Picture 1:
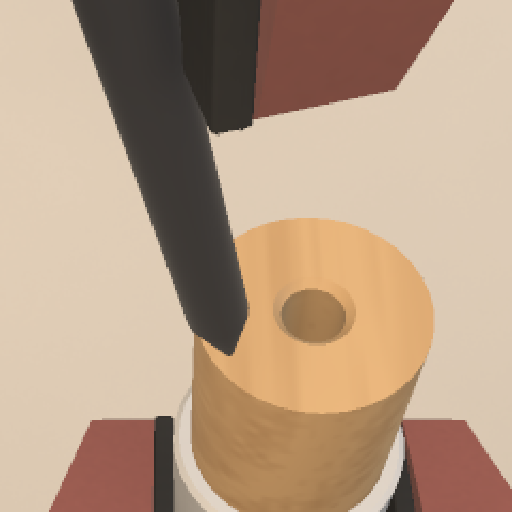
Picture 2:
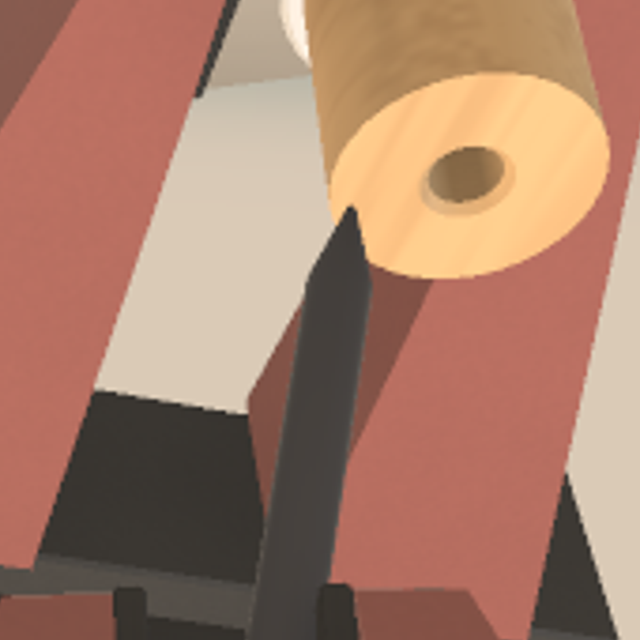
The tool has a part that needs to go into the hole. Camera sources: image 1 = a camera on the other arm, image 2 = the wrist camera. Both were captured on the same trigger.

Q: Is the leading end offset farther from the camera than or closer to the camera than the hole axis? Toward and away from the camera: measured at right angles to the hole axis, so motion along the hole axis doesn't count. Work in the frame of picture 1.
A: Closer
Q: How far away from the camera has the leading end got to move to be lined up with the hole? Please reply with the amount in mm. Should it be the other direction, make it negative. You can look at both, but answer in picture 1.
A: +5
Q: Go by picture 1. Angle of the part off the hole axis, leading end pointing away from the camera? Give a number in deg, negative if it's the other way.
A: +10
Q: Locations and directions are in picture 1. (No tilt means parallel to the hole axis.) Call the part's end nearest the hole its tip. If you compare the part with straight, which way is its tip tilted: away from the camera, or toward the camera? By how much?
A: Away from the camera, 10 degrees
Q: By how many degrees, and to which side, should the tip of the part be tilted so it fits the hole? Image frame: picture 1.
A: 9° to the left
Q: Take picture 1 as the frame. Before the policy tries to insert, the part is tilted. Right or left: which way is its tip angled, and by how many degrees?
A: Right, 9 degrees
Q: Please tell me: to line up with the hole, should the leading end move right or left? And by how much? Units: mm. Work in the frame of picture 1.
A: Right, 5 mm
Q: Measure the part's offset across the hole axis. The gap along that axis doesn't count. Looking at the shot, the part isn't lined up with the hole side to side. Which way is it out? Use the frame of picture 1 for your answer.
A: Left
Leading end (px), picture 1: (229, 352)
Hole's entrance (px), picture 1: (314, 310)
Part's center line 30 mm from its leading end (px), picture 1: (141, 54)
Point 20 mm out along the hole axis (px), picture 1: (358, 91)
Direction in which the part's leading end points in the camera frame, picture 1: [0.18, 0.34, 0.92]
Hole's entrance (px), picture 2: (467, 182)
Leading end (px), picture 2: (351, 209)
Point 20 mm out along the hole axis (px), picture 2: (516, 436)
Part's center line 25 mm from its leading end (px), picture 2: (297, 549)
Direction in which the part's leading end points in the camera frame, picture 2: [0.21, -0.87, 0.45]
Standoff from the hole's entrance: 0 mm
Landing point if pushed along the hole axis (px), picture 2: (350, 206)
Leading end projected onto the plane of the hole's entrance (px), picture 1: (229, 354)
